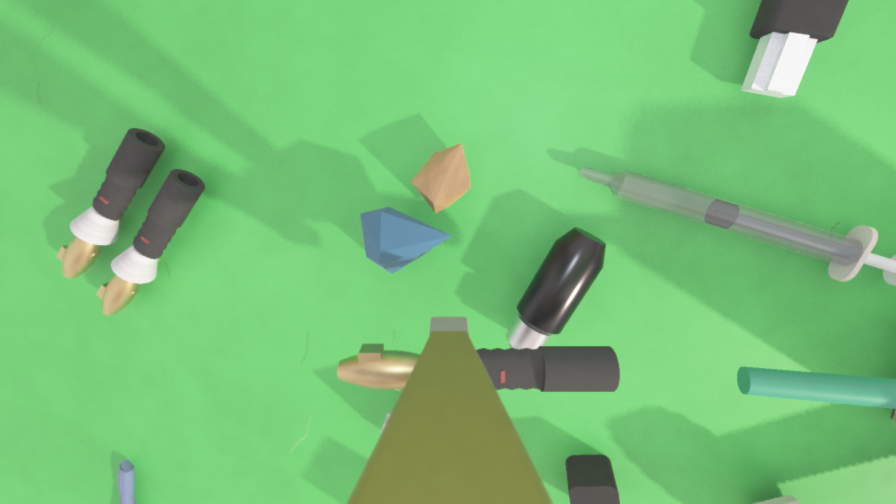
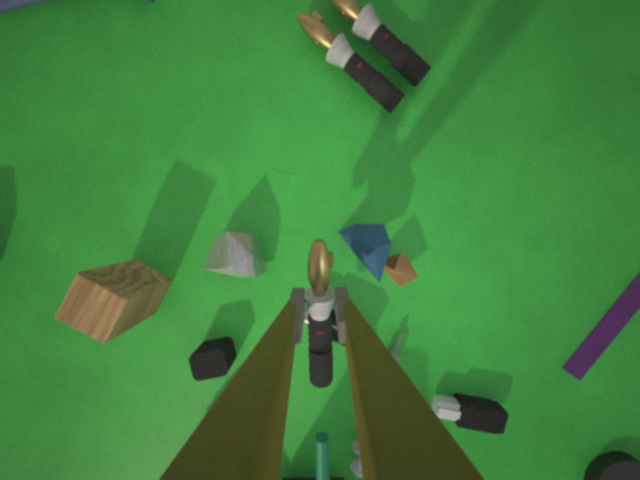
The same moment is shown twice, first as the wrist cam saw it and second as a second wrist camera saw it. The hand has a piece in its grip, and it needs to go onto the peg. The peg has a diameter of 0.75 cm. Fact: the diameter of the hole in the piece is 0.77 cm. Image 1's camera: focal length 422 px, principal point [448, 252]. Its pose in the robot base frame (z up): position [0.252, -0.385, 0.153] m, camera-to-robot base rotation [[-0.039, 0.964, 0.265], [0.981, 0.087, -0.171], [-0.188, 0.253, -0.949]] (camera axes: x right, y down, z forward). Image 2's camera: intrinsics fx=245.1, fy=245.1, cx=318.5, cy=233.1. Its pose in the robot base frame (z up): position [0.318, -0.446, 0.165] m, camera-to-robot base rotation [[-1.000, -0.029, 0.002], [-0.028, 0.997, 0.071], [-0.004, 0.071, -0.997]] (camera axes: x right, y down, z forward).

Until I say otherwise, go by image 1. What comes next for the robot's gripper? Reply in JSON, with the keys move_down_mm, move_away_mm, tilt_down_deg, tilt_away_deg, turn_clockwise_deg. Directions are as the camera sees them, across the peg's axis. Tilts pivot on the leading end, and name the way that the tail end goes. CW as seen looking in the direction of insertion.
{"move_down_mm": 0.0, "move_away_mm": 0.1, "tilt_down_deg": -5, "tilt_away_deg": 10, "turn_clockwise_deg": 0}
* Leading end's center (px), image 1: [611, 368]
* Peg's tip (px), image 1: [743, 380]
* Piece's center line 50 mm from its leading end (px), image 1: [438, 369]
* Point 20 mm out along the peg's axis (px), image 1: [665, 373]
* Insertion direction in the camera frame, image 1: [0.98, 0.04, -0.18]
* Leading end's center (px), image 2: [321, 378]
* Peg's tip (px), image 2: [322, 437]
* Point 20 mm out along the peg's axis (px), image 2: [321, 403]
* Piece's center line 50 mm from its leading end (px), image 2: [319, 296]
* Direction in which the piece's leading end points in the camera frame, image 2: [0.02, 0.97, 0.26]
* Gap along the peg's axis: 34.4 mm
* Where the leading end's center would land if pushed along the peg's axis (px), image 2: [322, 437]
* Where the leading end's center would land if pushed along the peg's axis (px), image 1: [743, 380]
